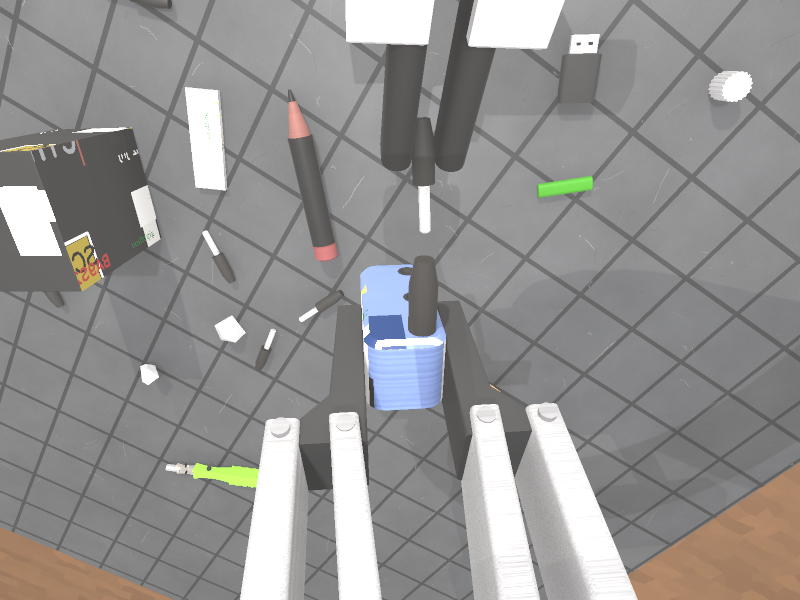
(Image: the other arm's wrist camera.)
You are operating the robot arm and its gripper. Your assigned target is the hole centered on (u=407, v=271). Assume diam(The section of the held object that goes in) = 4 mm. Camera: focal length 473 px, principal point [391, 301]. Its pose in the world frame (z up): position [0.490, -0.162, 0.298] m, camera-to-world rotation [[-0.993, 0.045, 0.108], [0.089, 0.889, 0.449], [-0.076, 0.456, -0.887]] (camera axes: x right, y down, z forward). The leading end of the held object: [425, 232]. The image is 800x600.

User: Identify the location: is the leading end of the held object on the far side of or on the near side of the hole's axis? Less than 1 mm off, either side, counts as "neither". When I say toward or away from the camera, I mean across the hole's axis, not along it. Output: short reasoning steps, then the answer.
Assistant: Tip at [425, 232], hole at [407, 271]
Gap along the axis ≈ 9.5 mm
Pushed straight in, it lands at [424, 256]
Its miss has a component of 15.5 px to the far side
Scale that way ≈ 1.12 px/mm
Offset = 15.5 / 1.12 = 13.8 mm
So: far side

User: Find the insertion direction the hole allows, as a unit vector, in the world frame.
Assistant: [0.09, 1.00, -0.03]

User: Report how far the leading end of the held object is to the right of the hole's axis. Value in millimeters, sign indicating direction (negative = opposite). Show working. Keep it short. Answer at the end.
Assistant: Tip at [425, 232], hole at [407, 271]
Gap along the axis ≈ 9.5 mm
Pushed straight in, it lands at [424, 256]
Its miss has a component of 16.7 px right
Scale that way ≈ 2.76 px/mm
Offset = 16.7 / 2.76 = 6.1 mm
So: 6.1

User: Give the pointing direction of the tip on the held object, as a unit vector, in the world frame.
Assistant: [0.03, 1.00, -0.04]

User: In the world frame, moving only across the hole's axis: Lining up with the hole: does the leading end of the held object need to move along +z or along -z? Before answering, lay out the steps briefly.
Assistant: Move right ≈ -6.1 mm, along [-1.00, 0.09, -0.02]
Move to the far side ≈ -13.7 mm, along [0.02, -0.03, -1.00]
z: -6.1 × -0.02 + -13.7 × -1.0 = 13.8 mm
So: +z

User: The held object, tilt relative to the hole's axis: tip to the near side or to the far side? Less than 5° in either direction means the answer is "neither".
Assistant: neither

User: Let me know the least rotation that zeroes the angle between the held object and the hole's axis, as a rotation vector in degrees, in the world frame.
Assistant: [1, 0, -3]

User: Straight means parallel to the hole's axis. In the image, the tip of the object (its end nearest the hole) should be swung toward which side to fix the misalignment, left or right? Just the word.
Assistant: left

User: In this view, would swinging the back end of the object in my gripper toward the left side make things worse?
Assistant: Yes
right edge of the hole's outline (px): [414, 271]
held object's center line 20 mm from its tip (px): [423, 177]
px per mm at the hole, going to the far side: 1.2
